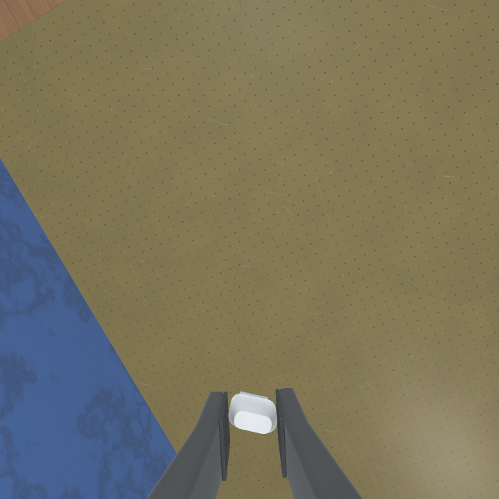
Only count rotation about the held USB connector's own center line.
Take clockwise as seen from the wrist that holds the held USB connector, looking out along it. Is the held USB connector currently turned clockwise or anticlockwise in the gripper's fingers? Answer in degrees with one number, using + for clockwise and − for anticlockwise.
+15.0
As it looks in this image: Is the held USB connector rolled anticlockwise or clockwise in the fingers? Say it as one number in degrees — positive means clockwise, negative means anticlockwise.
+15.0
